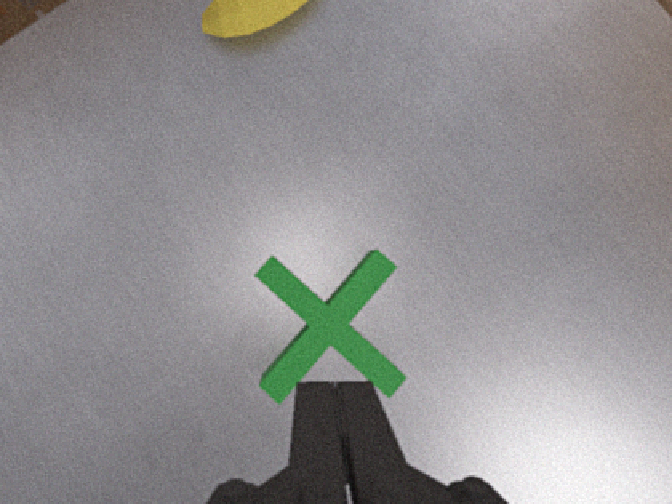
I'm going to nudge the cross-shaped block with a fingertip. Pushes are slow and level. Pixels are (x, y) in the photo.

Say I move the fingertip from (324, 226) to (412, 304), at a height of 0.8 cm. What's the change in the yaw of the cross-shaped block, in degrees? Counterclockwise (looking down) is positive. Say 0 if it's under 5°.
-45
